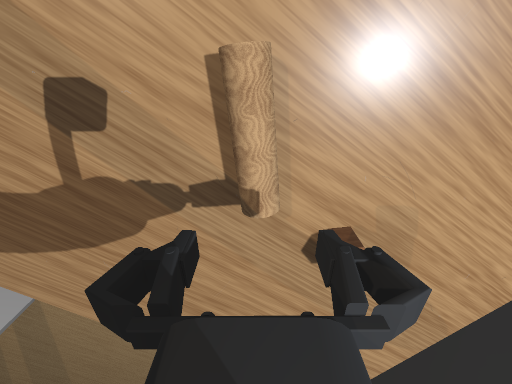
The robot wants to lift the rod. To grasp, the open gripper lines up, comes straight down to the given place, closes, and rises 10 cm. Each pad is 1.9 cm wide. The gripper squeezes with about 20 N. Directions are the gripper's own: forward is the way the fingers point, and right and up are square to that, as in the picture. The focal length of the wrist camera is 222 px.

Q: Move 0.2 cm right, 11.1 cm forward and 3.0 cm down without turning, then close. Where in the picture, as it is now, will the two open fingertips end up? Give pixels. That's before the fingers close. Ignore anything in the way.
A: (227, 199) and (290, 198)

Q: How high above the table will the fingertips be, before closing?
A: 1.1 cm

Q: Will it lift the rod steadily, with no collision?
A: Yes
